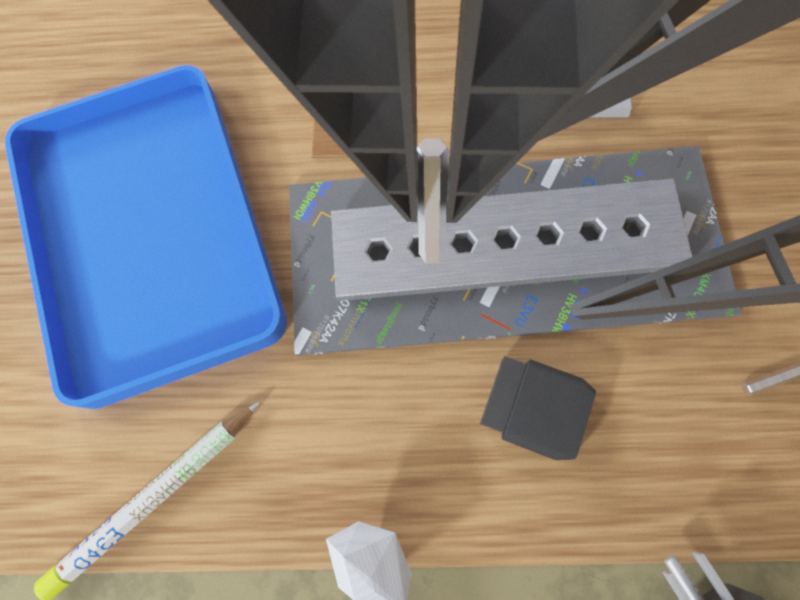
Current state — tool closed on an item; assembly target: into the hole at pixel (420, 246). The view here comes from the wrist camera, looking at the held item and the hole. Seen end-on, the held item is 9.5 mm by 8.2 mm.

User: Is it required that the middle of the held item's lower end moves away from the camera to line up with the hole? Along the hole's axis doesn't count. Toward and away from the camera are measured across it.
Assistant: Yes
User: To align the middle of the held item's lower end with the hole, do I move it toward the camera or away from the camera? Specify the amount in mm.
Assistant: 13.5 mm away
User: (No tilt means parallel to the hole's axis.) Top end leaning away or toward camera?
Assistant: away
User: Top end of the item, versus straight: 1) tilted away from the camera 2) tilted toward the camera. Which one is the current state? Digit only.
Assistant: 1
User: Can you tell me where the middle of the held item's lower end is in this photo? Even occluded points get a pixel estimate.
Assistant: [432, 254]
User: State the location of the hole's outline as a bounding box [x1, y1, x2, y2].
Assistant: [409, 235, 432, 256]
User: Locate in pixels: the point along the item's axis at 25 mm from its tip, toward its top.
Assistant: [432, 209]
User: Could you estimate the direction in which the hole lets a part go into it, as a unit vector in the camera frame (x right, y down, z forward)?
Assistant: [0.04, 0.27, 0.96]
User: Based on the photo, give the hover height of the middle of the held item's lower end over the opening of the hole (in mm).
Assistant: 26.3
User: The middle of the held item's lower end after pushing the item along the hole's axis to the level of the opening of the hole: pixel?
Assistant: [431, 276]
